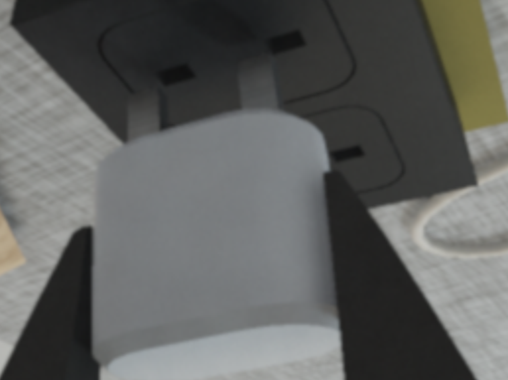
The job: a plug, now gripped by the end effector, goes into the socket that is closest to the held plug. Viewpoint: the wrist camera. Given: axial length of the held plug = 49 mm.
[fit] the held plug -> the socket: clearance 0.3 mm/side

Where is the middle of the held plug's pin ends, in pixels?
x=200, y=77
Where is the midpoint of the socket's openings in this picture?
x=228, y=59
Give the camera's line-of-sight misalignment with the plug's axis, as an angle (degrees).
56 deg
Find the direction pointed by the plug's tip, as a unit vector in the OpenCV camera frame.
[-0.08, -0.82, 0.57]
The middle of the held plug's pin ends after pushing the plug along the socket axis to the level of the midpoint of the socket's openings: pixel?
x=200, y=65
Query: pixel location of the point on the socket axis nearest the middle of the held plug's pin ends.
x=229, y=71
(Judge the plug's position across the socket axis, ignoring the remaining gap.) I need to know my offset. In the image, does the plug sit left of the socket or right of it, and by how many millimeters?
Left of it, 5.2 mm
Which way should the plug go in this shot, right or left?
It should go right.
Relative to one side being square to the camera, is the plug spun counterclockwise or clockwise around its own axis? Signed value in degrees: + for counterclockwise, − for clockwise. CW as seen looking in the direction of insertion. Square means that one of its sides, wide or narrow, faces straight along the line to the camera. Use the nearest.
+21
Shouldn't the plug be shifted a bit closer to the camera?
Yes
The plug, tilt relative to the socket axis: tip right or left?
Left
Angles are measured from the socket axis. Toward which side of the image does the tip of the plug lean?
Left
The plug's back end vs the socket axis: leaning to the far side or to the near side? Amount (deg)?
Far side, 6 deg
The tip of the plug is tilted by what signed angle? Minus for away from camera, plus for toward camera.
+6°
